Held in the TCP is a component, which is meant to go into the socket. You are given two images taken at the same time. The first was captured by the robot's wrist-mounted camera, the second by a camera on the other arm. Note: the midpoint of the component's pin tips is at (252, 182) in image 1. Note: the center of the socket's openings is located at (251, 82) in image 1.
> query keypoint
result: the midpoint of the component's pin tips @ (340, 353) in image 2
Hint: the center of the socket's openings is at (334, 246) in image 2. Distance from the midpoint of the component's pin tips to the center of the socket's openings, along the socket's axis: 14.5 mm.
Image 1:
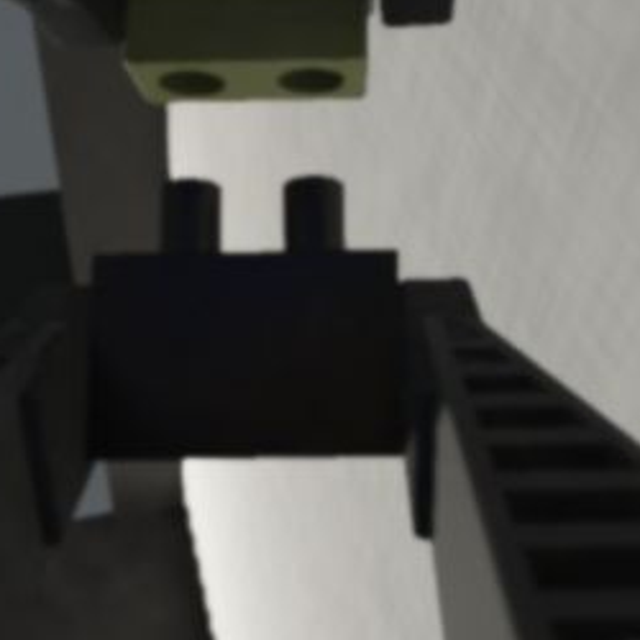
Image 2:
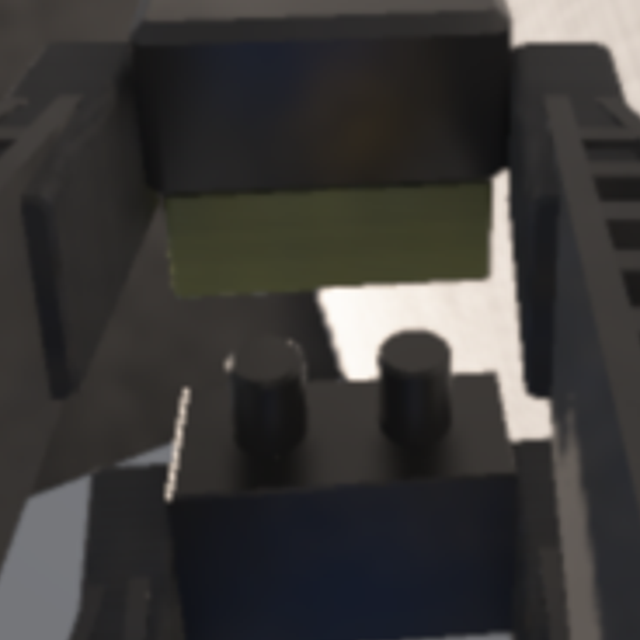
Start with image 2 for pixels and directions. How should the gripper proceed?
It's lined up and straight, so push it straight in.
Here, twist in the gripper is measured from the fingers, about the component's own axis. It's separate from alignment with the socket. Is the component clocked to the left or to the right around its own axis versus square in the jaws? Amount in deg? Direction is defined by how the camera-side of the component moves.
0.0 degrees
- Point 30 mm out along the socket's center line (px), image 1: (251, 294)
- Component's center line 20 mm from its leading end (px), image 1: (252, 328)
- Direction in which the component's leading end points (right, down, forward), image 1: [-0.02, -0.98, 0.18]
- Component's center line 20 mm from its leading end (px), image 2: (346, 486)
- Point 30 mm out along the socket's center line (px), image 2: (343, 457)
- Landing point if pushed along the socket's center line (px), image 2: (335, 246)
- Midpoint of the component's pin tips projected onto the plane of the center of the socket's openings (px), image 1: (252, 82)
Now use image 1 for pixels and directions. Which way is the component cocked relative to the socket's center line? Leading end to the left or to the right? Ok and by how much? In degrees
0.1 degrees left
